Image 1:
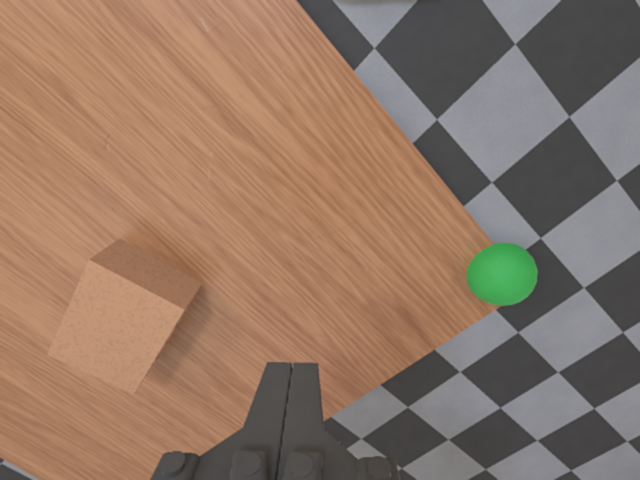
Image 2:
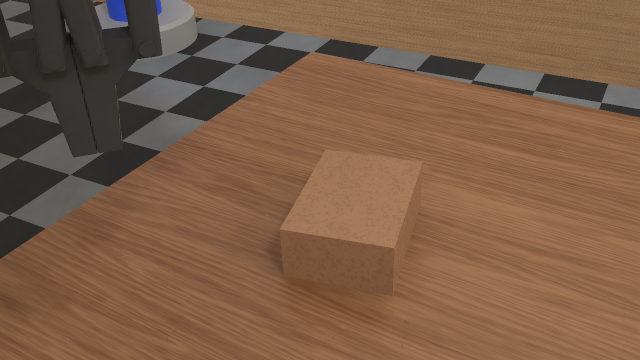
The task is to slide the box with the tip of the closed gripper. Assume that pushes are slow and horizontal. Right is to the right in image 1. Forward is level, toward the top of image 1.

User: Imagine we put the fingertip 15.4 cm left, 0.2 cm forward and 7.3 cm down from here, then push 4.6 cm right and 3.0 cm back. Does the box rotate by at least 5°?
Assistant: No
